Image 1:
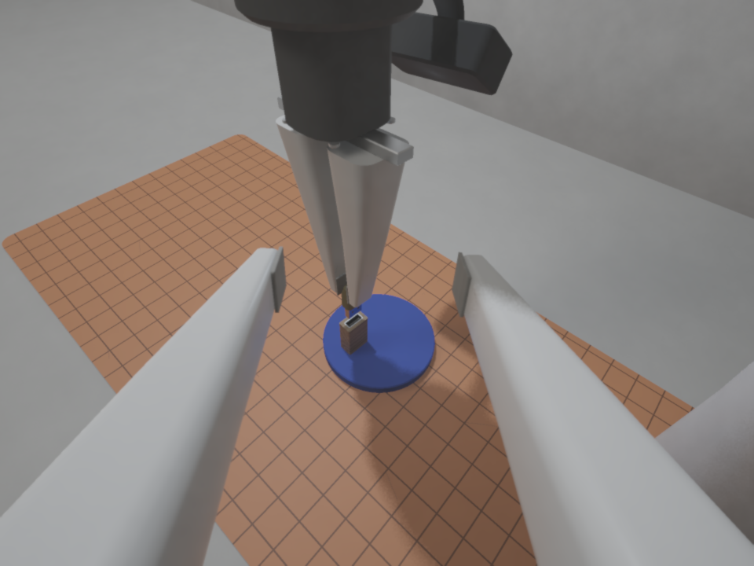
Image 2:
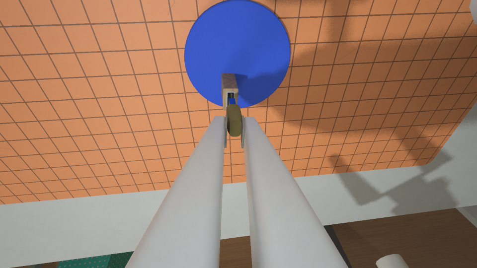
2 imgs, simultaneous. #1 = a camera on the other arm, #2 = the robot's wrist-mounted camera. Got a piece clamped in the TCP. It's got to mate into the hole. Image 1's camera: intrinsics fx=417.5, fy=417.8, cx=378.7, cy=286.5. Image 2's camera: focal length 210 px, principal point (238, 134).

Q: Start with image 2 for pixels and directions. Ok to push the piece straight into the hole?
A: Yes. It's lined up and straight, so push it straight in.
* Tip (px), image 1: (353, 312)
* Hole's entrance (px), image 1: (353, 320)
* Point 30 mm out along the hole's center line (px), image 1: (352, 294)
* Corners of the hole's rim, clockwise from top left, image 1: (345, 323), (357, 313), (362, 317), (349, 327)
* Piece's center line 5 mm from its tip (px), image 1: (353, 308)
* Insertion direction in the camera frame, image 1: [-0.03, 0.65, 0.76]
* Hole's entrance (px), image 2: (230, 99)
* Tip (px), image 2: (231, 105)
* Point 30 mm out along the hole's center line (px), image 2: (234, 121)
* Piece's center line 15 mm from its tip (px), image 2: (233, 116)
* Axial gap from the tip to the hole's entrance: 9 mm
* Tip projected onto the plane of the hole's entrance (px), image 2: (230, 99)
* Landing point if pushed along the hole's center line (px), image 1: (353, 320)
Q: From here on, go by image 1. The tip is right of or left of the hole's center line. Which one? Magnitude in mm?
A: 0 mm
